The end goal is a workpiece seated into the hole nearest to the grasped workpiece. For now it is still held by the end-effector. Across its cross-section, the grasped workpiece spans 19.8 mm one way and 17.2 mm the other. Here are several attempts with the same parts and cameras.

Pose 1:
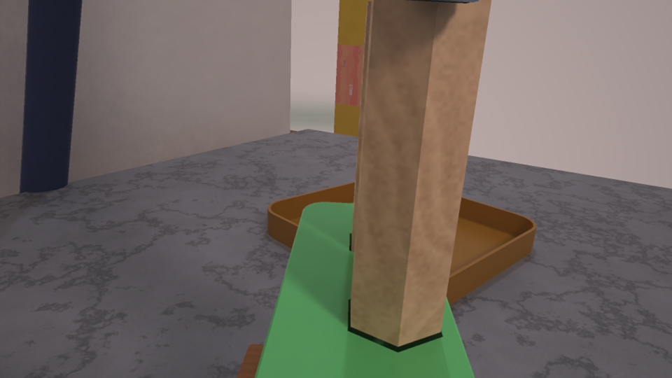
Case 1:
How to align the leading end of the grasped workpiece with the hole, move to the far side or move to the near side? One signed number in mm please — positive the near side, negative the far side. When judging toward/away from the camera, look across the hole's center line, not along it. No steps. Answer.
0.0
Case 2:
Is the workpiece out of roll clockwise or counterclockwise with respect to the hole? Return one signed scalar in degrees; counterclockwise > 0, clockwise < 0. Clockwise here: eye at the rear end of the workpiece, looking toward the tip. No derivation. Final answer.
0
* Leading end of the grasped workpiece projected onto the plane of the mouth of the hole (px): (393, 317)

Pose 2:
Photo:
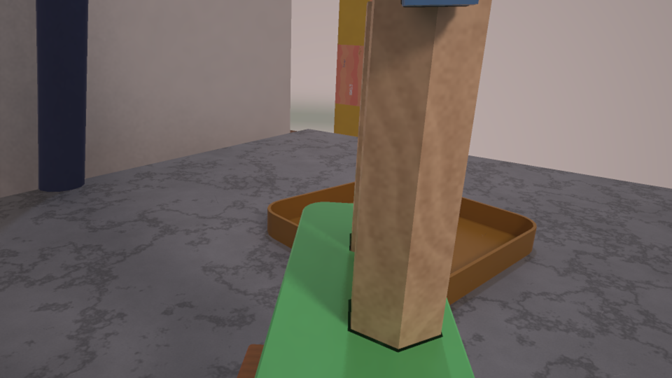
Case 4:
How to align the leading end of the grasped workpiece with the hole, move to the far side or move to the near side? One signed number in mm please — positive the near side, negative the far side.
0.1
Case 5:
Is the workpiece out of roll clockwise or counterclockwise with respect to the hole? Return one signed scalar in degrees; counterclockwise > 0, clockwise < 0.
0
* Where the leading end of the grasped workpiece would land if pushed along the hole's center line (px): (393, 316)
